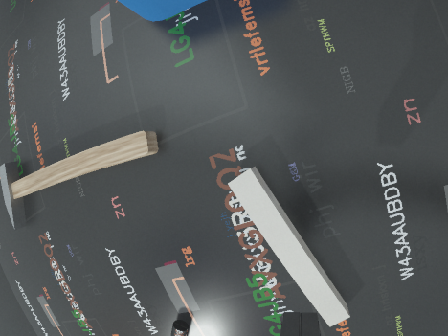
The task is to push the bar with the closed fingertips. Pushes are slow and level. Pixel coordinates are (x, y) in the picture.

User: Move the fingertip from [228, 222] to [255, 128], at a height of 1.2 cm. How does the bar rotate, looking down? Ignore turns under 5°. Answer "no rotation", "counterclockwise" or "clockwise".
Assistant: clockwise
